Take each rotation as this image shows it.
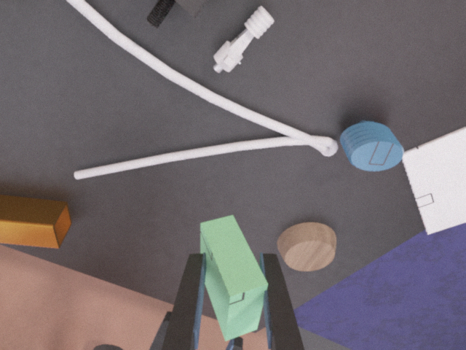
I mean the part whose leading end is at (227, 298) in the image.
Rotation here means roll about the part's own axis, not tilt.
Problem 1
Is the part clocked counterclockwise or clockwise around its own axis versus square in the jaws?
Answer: counterclockwise
